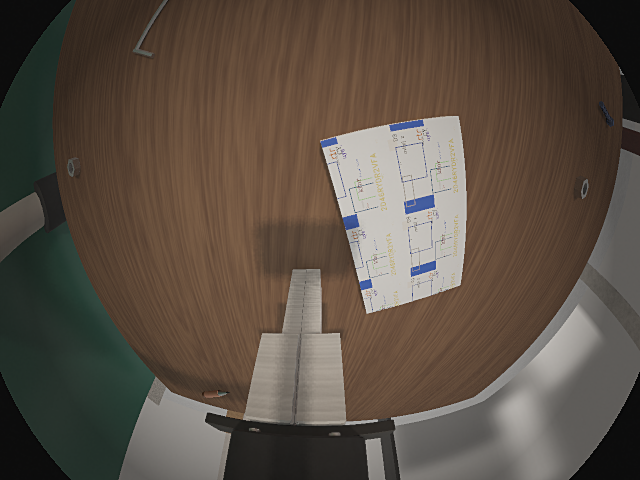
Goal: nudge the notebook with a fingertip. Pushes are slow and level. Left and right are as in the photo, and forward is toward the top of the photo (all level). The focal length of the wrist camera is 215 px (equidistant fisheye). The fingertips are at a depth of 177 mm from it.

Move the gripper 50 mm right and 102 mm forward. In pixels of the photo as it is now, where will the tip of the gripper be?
[380, 153]

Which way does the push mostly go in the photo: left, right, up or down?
up

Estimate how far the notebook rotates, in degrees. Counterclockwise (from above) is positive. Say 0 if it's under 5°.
-27
